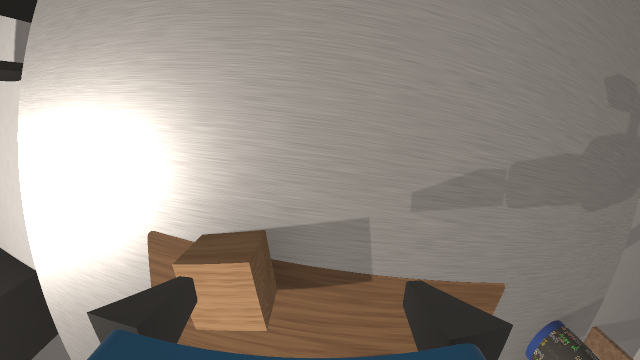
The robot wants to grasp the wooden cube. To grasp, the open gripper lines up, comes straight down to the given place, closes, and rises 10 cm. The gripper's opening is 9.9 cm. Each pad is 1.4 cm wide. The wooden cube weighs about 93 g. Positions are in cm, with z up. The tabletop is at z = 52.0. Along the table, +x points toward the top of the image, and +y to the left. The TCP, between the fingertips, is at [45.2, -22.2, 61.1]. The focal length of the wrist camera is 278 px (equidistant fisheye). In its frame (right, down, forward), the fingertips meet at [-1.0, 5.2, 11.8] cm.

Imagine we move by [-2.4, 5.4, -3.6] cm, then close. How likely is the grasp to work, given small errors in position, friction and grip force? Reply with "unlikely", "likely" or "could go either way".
could go either way

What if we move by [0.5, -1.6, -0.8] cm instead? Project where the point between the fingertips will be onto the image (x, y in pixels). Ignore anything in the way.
[331, 279]

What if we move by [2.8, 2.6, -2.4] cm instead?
[246, 220]
